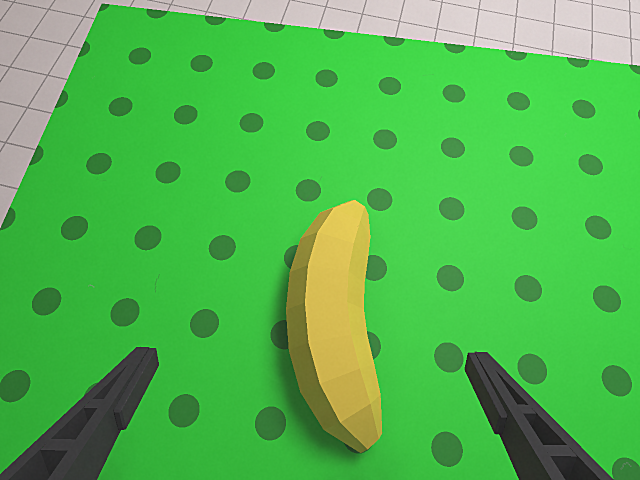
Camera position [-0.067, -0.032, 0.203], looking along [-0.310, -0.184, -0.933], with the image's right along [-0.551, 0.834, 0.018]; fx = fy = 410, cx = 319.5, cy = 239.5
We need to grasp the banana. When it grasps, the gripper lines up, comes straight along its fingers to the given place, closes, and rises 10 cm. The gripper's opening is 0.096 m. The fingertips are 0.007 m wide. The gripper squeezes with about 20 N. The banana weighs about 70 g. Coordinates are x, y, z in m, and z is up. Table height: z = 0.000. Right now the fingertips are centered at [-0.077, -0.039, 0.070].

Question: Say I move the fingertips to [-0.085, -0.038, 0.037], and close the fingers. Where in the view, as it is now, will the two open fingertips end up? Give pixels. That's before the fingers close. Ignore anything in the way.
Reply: [202, 348] and [446, 352]

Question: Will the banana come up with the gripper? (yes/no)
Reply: no

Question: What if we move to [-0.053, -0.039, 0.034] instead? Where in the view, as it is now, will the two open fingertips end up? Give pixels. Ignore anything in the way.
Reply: [147, 422] and [403, 425]
